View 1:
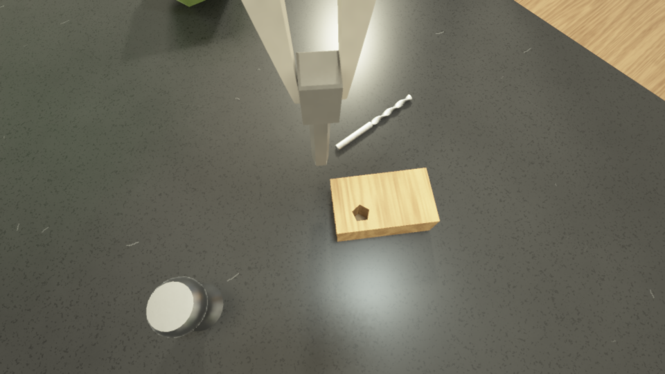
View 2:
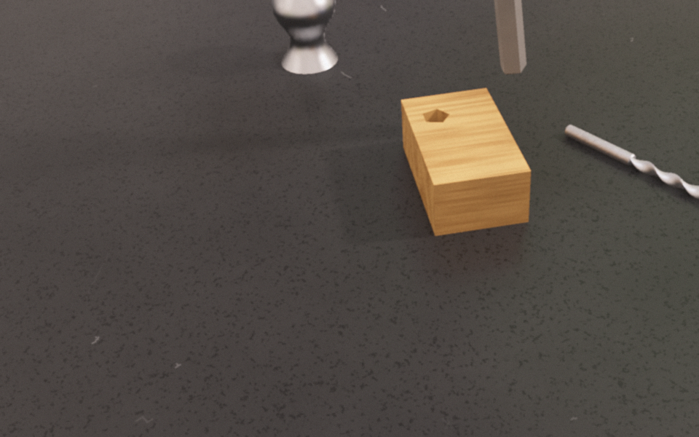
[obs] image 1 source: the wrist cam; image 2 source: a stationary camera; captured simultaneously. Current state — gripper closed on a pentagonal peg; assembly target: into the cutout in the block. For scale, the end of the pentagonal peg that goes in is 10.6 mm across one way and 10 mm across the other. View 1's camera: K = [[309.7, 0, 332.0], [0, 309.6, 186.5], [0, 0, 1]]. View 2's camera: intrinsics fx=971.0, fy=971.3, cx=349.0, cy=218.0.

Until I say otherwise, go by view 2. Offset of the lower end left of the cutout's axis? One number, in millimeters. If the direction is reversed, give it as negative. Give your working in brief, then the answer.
Lower end at (513, 68), cutout at (435, 116)
Gap along the axis ≈ 4.6 mm
Pushed straight in, it lands at (513, 78)
Its miss has a component of 77.2 px right
Scale that way ≈ 2.49 px/mm
Offset = 77.2 / 2.49 = 31.0 mm
Answer: -31.0
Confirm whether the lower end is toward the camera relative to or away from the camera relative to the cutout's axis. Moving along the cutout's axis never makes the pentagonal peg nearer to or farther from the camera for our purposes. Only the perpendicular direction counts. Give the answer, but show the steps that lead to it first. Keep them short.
View 2: lower end at (513, 68), cutout at (435, 116)
View 1: lower end at (320, 159), cutout at (361, 213)
Let g be the gap along the axis, d the offset away from view 2's camera, and s the offset to the right in view 2
s ≈ 31.0 mm
In view 2 it looks 18.4 mm out along the axis: 0.86 g + 0.52 d - 0.02 s = 18.4
In view 1 it looks -32.3 mm across the axis (right is positive): -0.99 d - 0.1 s = -32.3
Solving: g = 4.3 mm, d = 29.5 mm
Answer: away
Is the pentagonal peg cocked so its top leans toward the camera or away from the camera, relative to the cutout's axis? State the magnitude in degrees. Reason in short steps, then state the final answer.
If it were straight, the pentagonal peg would be seen about 61° from end-on
It's seen about 57° from end-on
Its top leans 61 - 57 = 4° toward the camera, so its lower end points away from the camera
Answer: toward, 4°
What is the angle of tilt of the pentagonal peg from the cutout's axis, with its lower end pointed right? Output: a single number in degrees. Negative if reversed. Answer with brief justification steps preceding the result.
Lower end at (513, 68)
30 mm back along its center line: (507, 4)
If it were straight, that would be at (515, 1)
The difference has a component of 8.2 px left
At about 2.58 px/mm, that's 8.2 / 2.58 = 3.2 mm
Its top leans asin(3.2 / 30) = 6° that way, so its lower end points right
Answer: 6
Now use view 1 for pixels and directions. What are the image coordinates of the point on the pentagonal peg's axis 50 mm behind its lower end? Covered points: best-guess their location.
(319, 123)
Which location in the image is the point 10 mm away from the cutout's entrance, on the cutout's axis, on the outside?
(362, 208)
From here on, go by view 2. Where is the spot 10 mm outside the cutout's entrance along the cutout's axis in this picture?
(435, 94)
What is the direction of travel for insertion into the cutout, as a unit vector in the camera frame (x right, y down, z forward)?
[0.07, 0.80, 0.60]
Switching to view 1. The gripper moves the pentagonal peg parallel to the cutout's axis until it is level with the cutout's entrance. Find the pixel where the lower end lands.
(320, 162)
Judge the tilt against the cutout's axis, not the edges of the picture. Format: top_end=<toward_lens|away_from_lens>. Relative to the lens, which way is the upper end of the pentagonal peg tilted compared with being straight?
top_end=toward_lens
